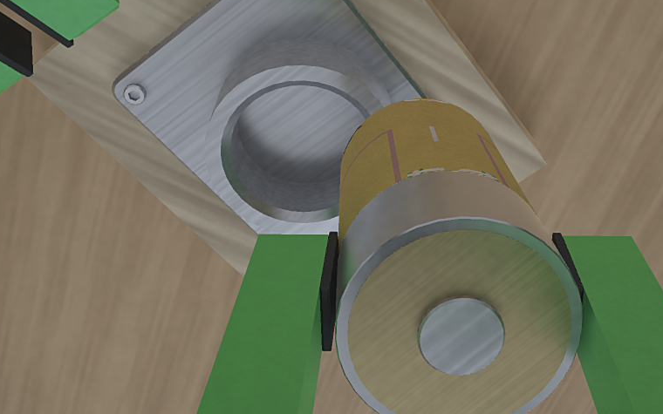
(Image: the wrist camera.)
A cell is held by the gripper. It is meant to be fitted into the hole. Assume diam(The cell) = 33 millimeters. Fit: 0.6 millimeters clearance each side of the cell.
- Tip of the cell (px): (419, 174)
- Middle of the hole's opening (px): (302, 155)
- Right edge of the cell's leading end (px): (498, 170)
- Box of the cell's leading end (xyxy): [340, 98, 498, 246]
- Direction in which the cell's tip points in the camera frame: [-0.07, -0.31, 0.95]
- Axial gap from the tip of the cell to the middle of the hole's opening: 24 mm
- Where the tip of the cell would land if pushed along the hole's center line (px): (409, 125)
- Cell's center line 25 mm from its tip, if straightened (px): (433, 242)
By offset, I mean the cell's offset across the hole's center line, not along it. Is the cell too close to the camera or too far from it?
Too close
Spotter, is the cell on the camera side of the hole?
Yes
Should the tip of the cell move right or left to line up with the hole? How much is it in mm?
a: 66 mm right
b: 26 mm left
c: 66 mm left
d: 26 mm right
b
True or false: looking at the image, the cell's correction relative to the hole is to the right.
False
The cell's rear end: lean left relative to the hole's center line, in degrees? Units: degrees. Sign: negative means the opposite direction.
1
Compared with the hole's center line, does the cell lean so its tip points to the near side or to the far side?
Far side
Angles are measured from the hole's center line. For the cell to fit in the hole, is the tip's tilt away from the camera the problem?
Yes
